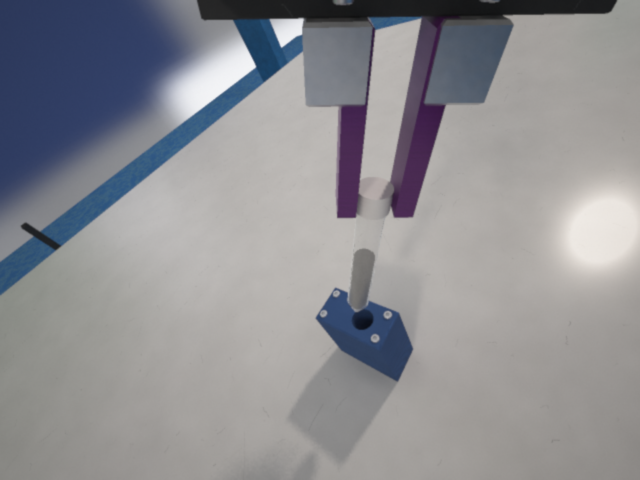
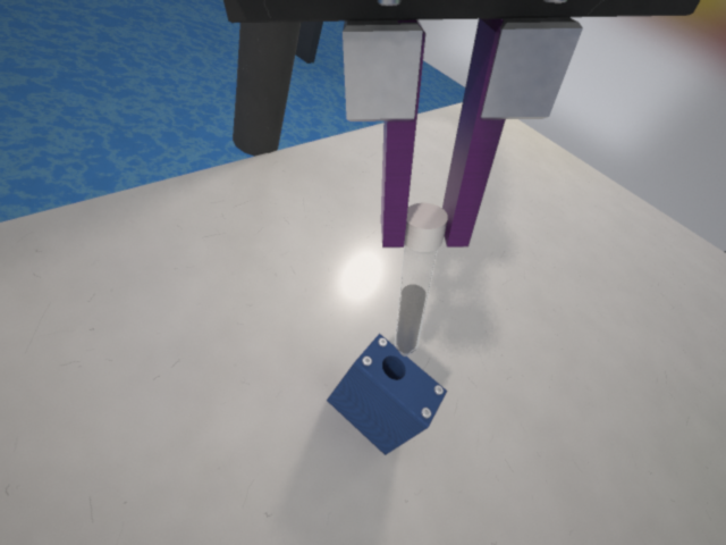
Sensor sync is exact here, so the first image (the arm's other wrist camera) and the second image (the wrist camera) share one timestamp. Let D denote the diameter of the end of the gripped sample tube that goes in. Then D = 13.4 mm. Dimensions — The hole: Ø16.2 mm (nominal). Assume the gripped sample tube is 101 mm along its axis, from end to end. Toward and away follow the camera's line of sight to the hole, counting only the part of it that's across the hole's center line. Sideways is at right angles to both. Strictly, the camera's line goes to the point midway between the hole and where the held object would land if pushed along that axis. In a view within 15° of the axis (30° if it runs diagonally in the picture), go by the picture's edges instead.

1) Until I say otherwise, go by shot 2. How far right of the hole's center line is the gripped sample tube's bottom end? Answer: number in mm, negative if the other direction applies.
-1
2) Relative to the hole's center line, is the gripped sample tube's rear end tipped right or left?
left
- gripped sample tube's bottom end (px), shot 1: x=356, y=309
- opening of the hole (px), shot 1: x=362, y=319
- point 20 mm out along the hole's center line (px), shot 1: x=354, y=305
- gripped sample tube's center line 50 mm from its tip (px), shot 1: x=363, y=263
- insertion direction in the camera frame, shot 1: [0.37, 0.65, 0.67]
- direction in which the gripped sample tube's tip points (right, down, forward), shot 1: [0.01, 0.68, 0.73]
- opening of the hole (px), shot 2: x=394, y=367
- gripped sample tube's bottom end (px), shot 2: x=404, y=353
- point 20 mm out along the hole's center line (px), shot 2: x=408, y=352
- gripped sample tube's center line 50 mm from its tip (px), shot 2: x=412, y=301
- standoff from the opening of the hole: 16 mm
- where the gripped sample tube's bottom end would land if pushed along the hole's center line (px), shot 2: x=393, y=365
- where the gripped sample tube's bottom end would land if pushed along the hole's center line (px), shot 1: x=362, y=320
